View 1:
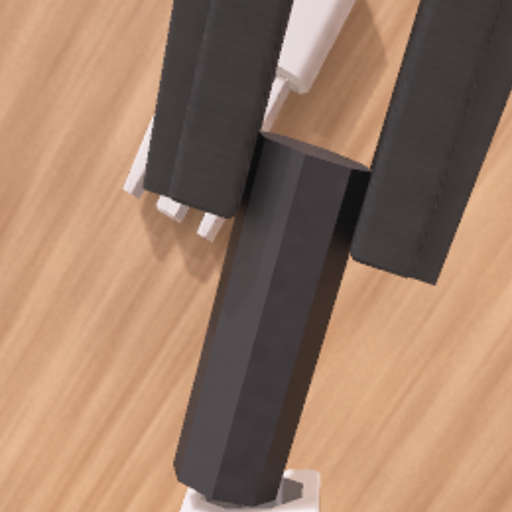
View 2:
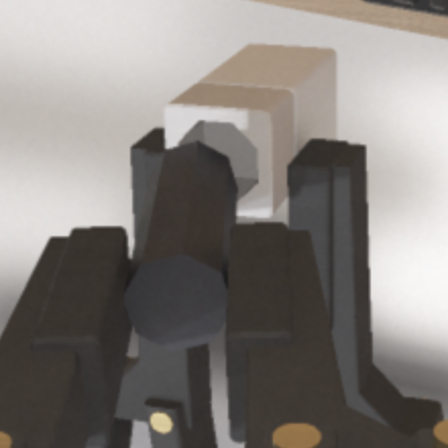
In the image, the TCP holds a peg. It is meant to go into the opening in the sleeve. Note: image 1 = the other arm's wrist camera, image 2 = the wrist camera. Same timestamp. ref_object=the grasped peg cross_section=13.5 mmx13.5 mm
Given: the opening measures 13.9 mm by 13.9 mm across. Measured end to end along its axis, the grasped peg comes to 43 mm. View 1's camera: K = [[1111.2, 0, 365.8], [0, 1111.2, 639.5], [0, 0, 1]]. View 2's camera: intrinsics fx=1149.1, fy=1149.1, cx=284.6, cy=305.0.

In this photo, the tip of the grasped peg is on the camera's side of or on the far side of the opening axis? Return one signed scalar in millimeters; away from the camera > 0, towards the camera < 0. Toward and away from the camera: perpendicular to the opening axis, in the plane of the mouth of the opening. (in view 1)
-2.6

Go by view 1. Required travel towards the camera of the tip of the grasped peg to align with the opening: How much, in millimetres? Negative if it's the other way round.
-2.6

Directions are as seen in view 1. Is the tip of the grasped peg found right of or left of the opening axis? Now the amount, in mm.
3.7 mm left

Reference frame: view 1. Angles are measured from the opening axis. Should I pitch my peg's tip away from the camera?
No.

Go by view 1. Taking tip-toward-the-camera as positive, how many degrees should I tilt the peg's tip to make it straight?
3.0 degrees

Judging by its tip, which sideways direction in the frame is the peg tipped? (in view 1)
Left

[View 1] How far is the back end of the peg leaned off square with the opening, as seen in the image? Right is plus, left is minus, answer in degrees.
18.1°

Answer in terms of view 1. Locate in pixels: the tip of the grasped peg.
[224, 482]

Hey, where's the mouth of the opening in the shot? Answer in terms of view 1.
[252, 491]

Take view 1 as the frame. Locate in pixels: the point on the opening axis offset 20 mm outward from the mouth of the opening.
[244, 345]

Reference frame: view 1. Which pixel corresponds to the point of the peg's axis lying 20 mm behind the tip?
[263, 340]

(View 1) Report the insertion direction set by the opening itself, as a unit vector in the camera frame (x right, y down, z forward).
[0.01, 0.89, 0.46]

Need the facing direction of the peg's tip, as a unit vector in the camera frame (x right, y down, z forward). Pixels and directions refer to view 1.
[-0.31, 0.84, 0.45]

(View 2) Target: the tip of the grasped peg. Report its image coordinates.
[193, 182]

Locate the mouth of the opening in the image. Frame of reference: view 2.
[217, 162]

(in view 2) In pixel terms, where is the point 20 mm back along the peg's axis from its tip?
[187, 231]

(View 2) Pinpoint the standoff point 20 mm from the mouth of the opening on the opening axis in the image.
[172, 205]

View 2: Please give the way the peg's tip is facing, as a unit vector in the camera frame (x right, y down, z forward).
[-0.02, -0.46, 0.89]

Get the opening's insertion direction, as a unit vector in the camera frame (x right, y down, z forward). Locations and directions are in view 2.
[0.29, -0.43, 0.85]

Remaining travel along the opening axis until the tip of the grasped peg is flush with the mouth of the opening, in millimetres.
2.4 mm

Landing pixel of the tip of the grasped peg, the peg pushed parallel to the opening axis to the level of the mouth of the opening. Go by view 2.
[199, 177]

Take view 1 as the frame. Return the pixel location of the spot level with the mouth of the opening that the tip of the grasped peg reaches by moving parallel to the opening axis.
[225, 499]
